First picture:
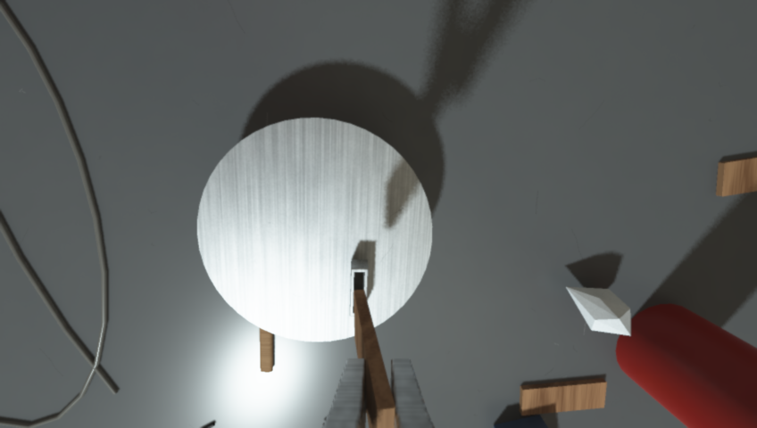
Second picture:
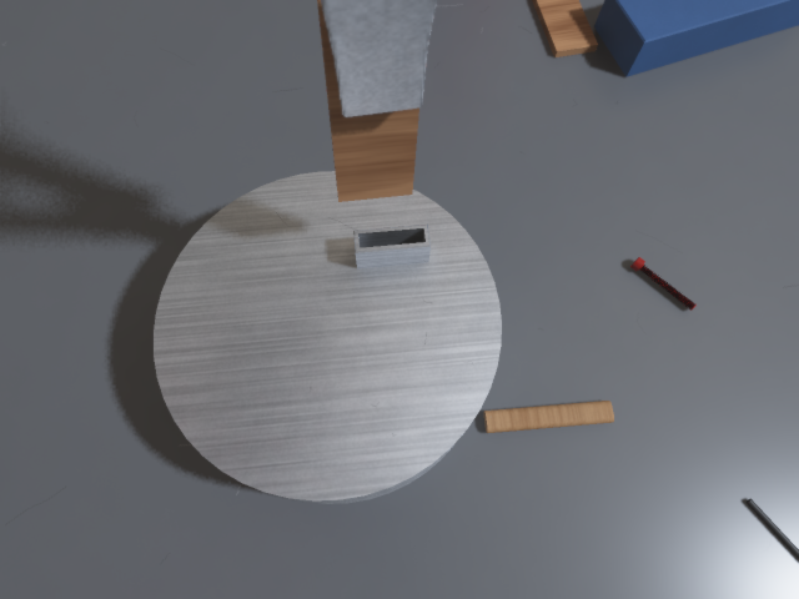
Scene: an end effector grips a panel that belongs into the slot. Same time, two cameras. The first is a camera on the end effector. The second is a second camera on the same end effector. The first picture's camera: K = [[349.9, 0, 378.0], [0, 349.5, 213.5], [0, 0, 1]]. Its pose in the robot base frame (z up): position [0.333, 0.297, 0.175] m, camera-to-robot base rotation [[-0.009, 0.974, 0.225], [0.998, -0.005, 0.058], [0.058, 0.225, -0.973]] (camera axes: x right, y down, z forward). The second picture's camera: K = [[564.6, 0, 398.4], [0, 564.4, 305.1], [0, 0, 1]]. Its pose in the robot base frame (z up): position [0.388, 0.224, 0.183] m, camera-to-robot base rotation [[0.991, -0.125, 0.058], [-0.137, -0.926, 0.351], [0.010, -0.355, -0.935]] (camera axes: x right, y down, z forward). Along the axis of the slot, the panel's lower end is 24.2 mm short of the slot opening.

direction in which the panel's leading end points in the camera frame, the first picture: [-0.16, -0.26, 0.95]
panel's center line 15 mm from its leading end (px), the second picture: (374,149)
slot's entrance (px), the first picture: (358,293)
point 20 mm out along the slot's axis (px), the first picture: (358,317)
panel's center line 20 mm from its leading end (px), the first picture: (366,349)
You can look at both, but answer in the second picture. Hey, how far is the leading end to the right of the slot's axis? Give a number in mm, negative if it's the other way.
-4.1
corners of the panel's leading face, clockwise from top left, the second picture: (337,190), (410,183), (412,195), (338,202)
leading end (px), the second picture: (374,192)
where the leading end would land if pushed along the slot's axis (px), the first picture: (358,283)
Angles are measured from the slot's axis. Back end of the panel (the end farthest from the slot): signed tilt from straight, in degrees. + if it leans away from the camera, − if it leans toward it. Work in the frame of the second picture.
6°
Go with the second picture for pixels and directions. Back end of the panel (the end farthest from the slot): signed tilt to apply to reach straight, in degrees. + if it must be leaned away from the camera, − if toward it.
-6°
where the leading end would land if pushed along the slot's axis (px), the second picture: (377,239)
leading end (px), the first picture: (359,313)
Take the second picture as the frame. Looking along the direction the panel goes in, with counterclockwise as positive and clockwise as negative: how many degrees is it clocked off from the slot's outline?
3°
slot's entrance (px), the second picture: (391,237)
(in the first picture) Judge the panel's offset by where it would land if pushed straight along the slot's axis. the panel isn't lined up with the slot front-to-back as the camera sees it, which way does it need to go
back, away from the camera
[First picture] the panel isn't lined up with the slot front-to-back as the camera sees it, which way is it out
forward, toward the camera
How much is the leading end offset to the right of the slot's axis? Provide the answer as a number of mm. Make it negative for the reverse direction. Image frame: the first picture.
0.1
